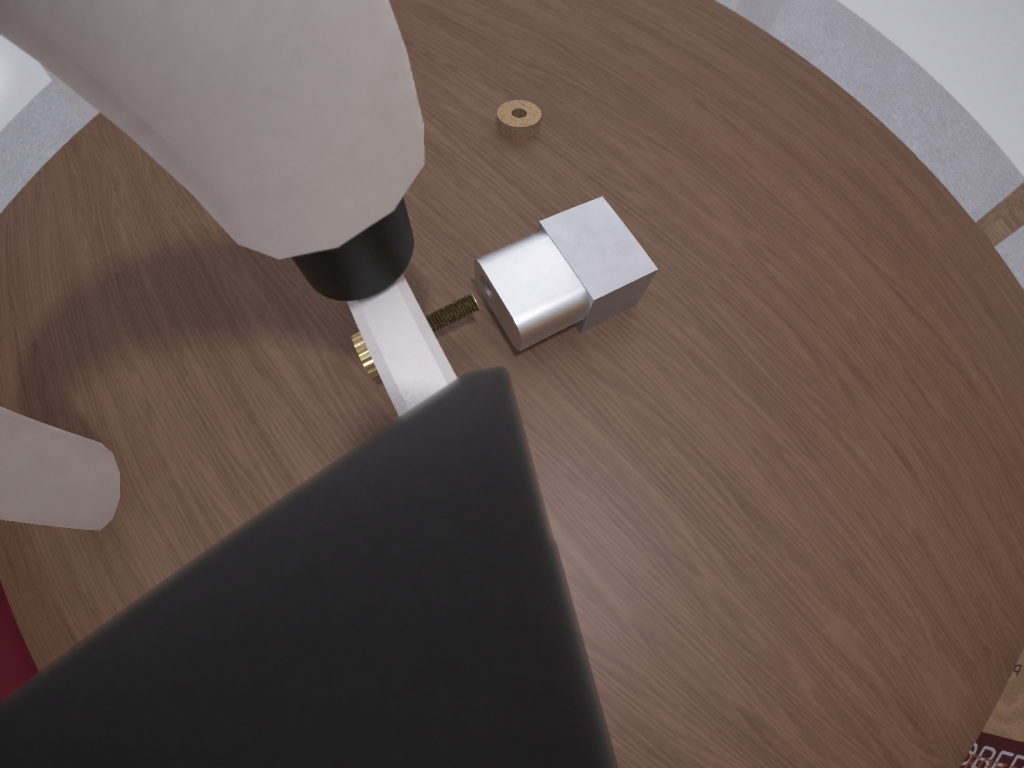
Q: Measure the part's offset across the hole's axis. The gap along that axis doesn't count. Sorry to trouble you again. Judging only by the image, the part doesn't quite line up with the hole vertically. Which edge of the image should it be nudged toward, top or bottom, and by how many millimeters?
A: Top, 5 mm
